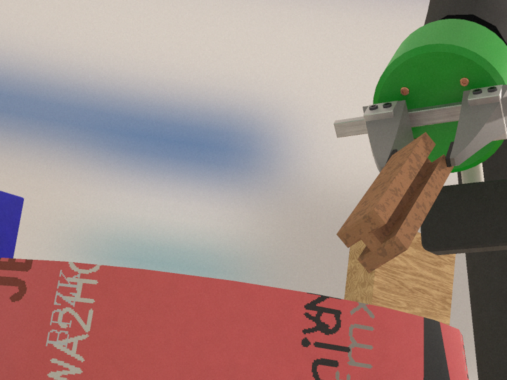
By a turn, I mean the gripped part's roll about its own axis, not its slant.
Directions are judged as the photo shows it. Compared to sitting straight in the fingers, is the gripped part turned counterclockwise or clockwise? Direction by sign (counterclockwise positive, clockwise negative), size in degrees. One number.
28
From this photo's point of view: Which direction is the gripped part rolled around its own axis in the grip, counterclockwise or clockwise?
Counterclockwise
